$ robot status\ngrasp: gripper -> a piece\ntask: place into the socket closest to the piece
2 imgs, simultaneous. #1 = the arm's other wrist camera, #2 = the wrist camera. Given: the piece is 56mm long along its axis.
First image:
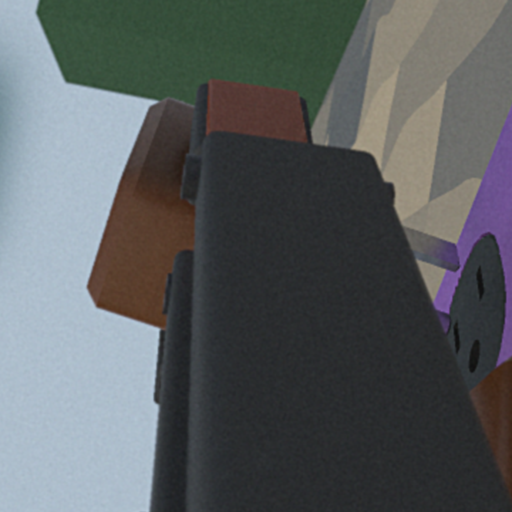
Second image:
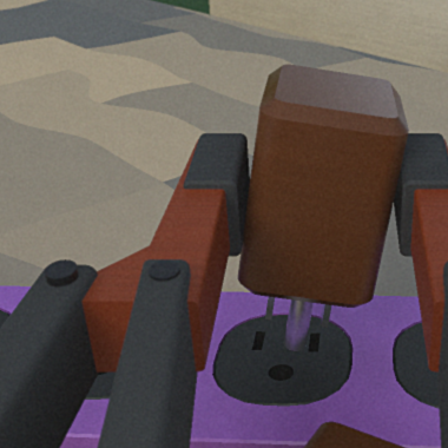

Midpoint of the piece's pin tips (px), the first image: [442, 305]
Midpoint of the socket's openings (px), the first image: [470, 331]
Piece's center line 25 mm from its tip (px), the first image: [301, 257]
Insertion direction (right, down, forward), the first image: [0.98, 0.19, 0.00]
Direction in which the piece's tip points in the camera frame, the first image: [0.94, 0.32, 0.09]
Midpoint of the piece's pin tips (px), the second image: [295, 330]
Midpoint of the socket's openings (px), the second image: [284, 355]
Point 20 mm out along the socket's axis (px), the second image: [281, 277]
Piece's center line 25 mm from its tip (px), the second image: [312, 231]
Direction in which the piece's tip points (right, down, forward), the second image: [-0.16, 0.91, 0.39]
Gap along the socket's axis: 5.3 mm
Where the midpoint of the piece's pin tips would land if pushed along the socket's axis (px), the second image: [296, 349]
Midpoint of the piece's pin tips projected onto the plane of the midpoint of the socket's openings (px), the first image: [474, 311]
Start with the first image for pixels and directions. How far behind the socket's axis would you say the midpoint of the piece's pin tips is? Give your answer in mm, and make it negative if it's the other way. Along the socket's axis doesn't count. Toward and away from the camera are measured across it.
0.0
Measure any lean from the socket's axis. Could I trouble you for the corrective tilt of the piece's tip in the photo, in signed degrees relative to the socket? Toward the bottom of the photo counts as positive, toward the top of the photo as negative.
-7°
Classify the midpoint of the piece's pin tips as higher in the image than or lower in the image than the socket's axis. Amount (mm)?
3.3 mm higher
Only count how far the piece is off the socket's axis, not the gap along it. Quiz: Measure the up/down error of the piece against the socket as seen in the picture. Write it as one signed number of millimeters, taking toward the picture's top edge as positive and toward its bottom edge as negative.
+3.3 mm
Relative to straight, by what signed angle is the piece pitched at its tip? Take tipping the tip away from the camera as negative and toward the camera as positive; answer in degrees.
-6°
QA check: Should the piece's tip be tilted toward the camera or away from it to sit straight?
The tip should be tilted 6° toward the camera.
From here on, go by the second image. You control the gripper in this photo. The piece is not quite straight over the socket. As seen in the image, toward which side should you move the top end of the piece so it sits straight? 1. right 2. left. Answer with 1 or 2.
2
